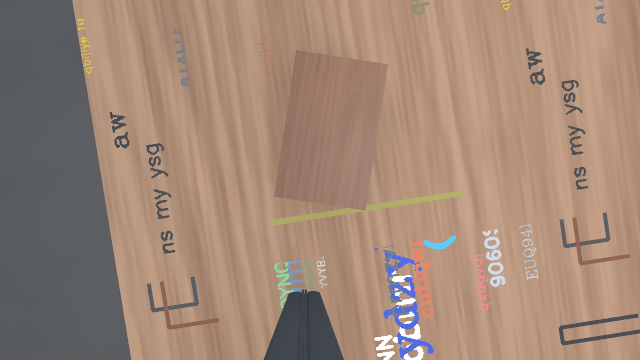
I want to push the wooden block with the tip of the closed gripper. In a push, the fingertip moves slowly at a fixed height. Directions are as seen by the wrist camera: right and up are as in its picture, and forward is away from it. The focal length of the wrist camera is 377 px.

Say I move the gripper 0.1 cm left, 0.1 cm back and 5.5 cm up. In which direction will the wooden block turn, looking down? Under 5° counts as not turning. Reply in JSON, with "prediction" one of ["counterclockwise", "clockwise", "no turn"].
{"prediction": "clockwise"}
